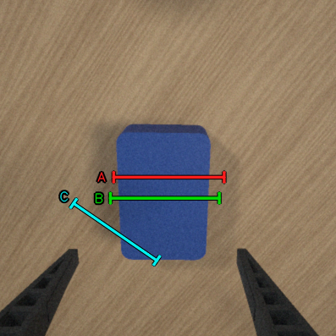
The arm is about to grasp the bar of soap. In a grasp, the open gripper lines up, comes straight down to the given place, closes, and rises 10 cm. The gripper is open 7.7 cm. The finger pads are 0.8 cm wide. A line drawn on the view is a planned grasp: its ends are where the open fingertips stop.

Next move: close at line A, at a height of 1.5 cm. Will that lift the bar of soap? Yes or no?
Yes
